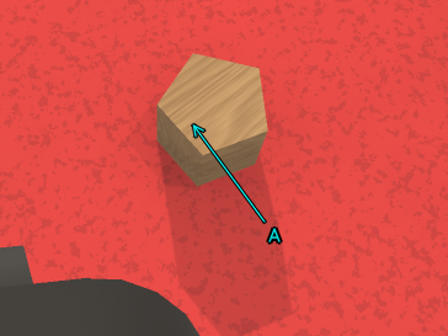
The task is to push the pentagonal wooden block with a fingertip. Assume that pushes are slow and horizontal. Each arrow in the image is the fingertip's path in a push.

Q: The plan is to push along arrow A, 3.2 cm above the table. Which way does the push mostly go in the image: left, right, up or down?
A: up

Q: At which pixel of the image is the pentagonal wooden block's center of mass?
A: (212, 120)

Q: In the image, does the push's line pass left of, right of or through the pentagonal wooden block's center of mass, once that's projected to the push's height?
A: Left of it

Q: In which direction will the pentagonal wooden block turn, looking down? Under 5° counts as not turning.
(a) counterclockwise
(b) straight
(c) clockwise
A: c
